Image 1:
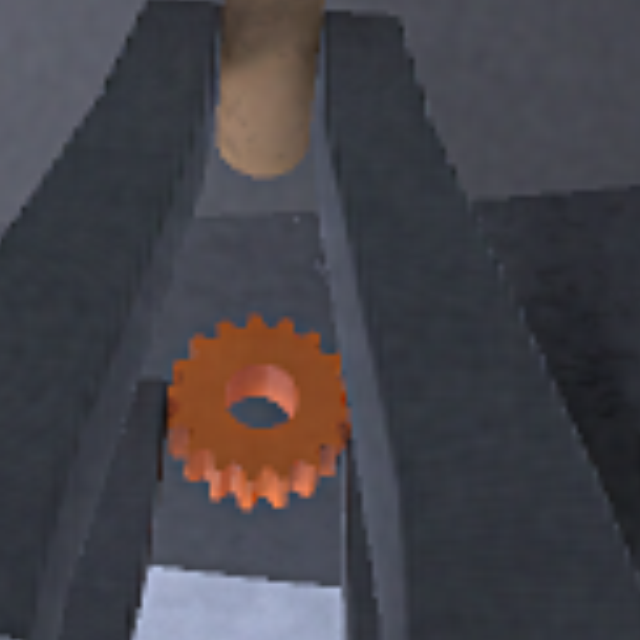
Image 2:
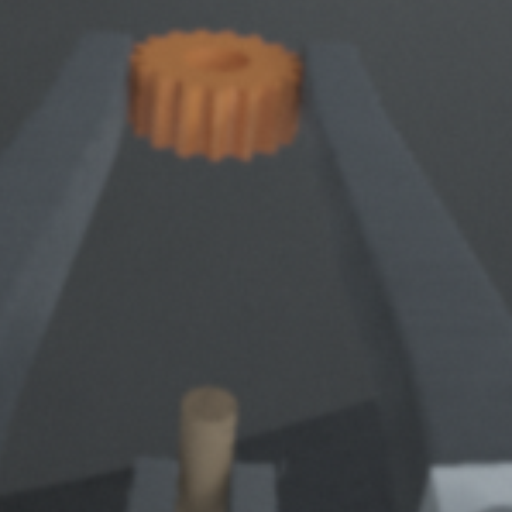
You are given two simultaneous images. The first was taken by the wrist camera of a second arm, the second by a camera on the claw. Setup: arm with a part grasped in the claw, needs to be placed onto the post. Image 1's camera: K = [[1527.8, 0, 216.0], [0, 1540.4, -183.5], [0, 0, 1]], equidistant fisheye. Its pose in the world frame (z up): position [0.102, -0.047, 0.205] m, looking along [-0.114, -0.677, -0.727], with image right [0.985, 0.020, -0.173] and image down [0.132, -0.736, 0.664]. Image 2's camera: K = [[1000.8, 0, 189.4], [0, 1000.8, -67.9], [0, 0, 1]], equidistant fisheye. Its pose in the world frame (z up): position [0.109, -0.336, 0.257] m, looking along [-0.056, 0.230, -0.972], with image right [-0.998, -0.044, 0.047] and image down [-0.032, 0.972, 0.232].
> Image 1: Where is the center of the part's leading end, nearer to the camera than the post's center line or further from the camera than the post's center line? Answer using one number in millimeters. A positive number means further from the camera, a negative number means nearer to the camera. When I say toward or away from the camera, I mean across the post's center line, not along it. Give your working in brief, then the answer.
Image 1: leading end at [261, 396], post at [262, 140]
Image 2: leading end at [212, 122], post at [209, 404]
Let g be the gap along the axis, d the offset away from image 1's camera, and s the offset to the right in image 1
s ≈ 3.0 mm
In image 1 it looks 40.0 mm out along the axis: 0.61 g - 0.79 d + 0.01 s = 40.0
In image 2 it looks 48.1 mm out along the axis: 0.74 g + 0.67 d - 0.02 s = 48.1
Solving: g = 65.3 mm, d = -0.2 mm
Answer: -0.2

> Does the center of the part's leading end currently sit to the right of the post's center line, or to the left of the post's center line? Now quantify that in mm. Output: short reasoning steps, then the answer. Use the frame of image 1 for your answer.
Leading end at [261, 396], post at [262, 140]
Gap along the axis ≈ 65.3 mm
Pushed straight on, it lands at [287, 144]
Its miss has a component of 25.0 px to the right
Scale that way ≈ 8.2 px/mm
Offset = 25.0 / 8.2 = 3.0 mm
Answer: 3.0 mm right

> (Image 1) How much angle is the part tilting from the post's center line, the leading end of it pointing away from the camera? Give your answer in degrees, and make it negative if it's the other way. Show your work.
Leading end at [261, 396]
10 mm back along its center line: [257, 422]
If it were straight, that would be at [258, 424]
The difference has a component of 1.8 px further from the camera
At about 5.46 px/mm, that's 1.8 / 5.46 = 0.3 mm
Its rear end leans asin(0.3 / 10) = 2° that way, so its leading end points nearer to the camera
Answer: -2
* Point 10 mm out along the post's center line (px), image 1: [259, 187]
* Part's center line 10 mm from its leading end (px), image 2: [216, 68]
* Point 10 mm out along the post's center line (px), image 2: [212, 368]
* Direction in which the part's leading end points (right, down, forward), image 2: [-0.06, 0.97, 0.23]
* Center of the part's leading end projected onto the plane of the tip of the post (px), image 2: [194, 405]
